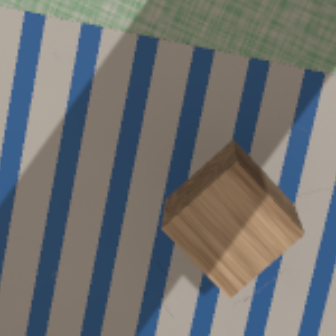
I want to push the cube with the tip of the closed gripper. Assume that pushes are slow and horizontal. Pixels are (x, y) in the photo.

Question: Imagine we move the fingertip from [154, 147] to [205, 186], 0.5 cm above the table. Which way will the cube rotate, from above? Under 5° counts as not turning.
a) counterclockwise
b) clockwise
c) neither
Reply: c
